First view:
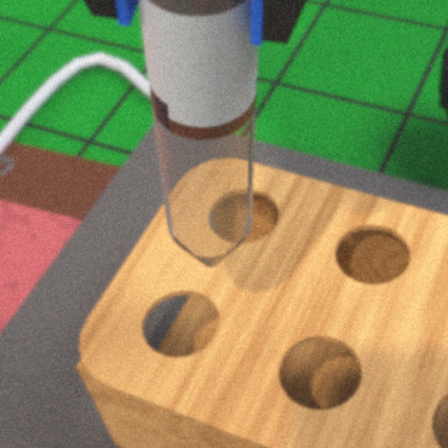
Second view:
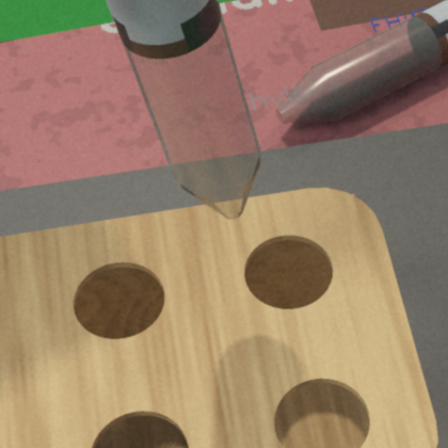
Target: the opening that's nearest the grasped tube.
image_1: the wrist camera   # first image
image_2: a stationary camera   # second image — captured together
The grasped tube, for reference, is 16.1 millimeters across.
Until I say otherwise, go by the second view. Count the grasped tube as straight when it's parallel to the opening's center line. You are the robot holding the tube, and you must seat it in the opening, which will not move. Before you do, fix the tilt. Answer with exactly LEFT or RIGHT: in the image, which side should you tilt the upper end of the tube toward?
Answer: RIGHT
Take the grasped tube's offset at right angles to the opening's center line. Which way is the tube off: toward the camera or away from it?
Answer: Toward the camera, 3.5 mm.
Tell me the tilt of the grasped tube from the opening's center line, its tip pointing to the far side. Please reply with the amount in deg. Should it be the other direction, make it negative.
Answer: -2
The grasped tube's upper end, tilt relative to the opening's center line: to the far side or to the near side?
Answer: far side
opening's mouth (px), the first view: [180, 322]
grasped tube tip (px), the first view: [211, 259]
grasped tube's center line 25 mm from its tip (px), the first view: [207, 188]
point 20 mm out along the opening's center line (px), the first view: [166, 272]
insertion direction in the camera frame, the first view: [0.07, 0.64, 0.77]
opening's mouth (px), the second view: [288, 271]
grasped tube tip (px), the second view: [232, 210]
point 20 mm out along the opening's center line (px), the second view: [287, 214]
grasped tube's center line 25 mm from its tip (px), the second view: [203, 122]
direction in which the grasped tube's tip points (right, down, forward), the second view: [0.11, 0.60, 0.80]
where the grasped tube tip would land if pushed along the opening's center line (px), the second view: [239, 288]
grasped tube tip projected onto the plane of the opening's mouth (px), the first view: [225, 329]
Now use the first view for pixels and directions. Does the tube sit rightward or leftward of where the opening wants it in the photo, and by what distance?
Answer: Rightward, 9.6 mm
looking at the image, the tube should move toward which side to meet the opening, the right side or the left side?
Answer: the left side
